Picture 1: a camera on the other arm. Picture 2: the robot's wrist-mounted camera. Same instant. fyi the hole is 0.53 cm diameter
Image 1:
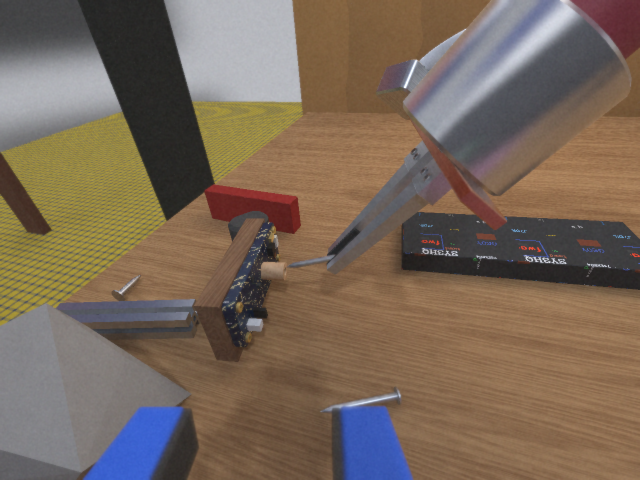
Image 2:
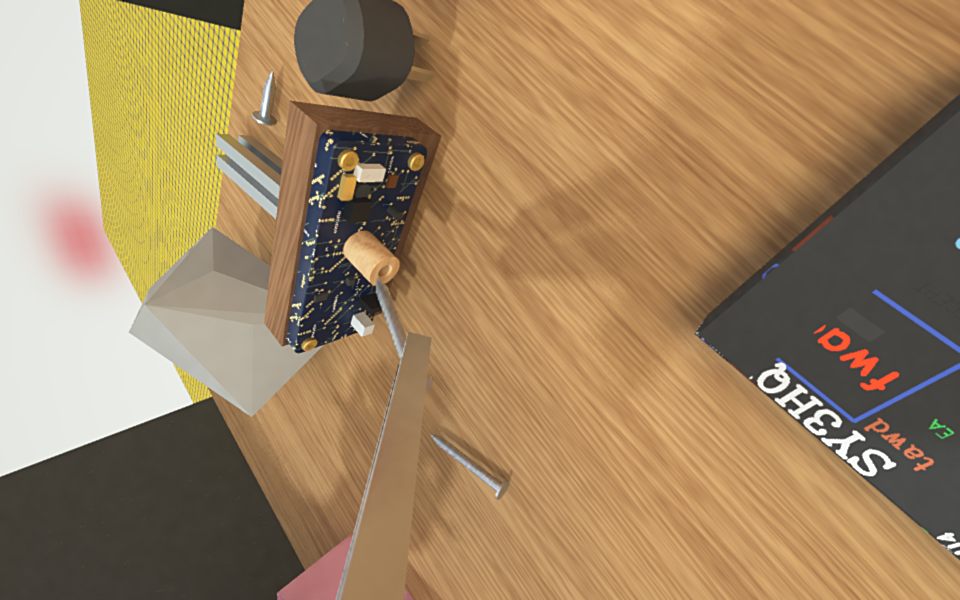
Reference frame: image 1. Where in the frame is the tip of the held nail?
(286, 266)
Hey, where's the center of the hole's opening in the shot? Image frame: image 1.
(285, 271)
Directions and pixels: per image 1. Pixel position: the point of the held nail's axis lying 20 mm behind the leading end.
(310, 262)
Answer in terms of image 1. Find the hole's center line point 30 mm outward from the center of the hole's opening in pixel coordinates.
(325, 273)
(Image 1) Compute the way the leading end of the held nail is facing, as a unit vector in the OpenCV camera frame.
[-0.89, 0.20, 0.41]
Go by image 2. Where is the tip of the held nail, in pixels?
(377, 276)
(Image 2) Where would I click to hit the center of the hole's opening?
(385, 271)
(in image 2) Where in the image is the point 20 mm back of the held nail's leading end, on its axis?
(392, 319)
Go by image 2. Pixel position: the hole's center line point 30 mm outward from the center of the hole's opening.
(437, 324)
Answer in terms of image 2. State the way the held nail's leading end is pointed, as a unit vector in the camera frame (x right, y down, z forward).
[-0.40, -0.74, 0.54]
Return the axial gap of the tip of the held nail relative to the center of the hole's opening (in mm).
1.5
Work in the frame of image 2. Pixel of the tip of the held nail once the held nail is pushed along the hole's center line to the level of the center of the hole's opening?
(374, 274)
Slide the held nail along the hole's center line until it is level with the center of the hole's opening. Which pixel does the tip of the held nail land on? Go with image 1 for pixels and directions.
(284, 266)
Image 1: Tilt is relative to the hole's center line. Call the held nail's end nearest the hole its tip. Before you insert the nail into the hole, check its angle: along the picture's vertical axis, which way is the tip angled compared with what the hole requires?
Down
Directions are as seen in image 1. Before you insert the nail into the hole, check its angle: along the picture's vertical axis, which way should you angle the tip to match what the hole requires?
Up
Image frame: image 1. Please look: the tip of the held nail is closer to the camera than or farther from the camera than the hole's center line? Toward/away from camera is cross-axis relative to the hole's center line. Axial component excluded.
closer
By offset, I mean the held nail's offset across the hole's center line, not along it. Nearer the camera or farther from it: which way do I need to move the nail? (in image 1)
Farther from it.
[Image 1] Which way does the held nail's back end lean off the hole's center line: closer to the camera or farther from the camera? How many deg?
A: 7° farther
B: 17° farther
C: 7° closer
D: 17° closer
D
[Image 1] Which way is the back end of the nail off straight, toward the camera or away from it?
Toward the camera, by 17°.
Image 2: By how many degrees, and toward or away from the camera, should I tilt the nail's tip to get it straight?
11 degrees, toward the camera.
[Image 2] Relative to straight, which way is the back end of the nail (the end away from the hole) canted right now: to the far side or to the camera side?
Camera side
